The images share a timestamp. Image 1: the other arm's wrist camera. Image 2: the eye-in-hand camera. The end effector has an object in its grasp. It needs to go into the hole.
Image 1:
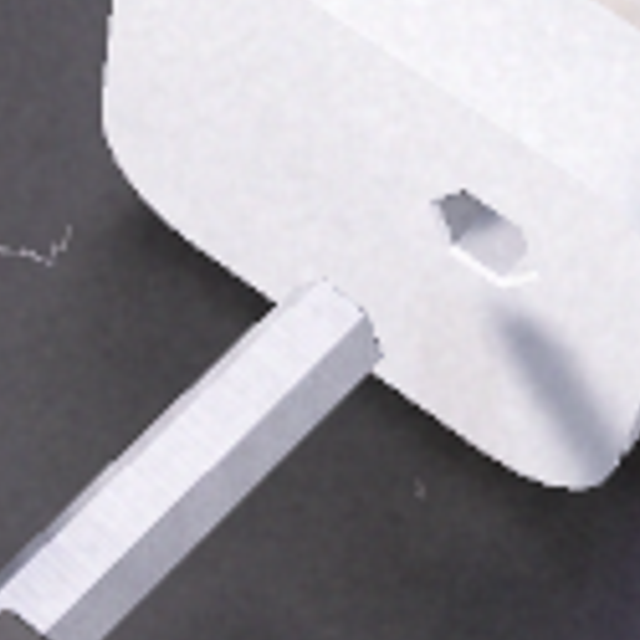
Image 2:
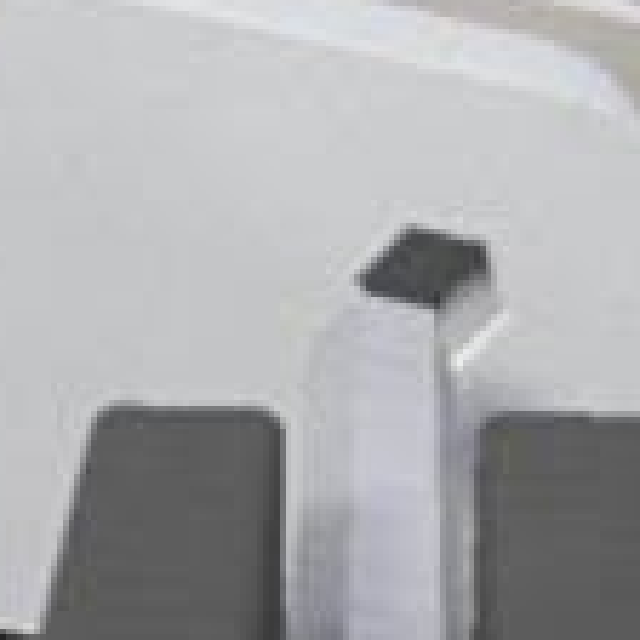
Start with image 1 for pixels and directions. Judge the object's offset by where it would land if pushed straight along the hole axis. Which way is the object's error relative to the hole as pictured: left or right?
Left
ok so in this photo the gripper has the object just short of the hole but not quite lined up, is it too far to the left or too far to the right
too far to the left
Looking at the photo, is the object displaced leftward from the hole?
Yes
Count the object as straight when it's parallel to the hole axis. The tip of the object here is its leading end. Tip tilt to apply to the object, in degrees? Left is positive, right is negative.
+4°
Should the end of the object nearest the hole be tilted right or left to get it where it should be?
left
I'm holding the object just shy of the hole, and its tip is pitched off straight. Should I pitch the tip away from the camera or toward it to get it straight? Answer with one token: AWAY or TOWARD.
AWAY
